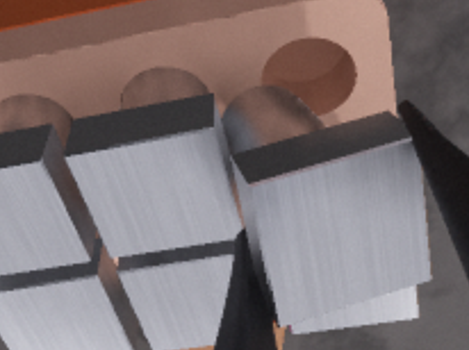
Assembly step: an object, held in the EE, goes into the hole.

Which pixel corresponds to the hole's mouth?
(308, 79)
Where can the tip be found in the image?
(263, 128)
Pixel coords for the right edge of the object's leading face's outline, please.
(307, 117)
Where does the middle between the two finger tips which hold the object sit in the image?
(323, 175)
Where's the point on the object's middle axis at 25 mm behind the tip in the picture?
(294, 168)
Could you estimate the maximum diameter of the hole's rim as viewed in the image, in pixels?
96
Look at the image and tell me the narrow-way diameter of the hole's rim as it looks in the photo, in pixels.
79
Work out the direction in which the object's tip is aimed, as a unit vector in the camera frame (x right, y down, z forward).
[-0.20, -0.35, 0.92]
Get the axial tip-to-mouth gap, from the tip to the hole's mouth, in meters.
0.0062
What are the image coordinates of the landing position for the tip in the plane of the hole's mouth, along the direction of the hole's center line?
(262, 115)
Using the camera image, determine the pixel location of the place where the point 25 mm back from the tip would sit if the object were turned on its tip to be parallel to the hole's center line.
(270, 191)
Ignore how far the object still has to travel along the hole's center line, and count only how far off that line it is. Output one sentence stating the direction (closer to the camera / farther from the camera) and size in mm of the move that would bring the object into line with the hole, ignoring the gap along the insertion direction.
Move it 9.3 mm closer to the camera.
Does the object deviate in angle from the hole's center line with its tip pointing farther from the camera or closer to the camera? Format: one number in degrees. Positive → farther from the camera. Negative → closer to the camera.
12
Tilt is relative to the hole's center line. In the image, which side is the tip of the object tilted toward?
Left
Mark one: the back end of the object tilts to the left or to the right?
right
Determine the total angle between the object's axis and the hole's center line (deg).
19
